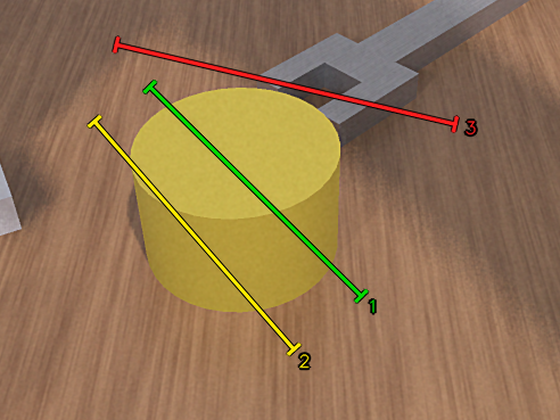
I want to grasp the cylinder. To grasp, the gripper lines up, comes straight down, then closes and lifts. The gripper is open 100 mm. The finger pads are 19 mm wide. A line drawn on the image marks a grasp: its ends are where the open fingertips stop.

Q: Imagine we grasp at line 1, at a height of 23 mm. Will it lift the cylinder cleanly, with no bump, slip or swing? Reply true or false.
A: true
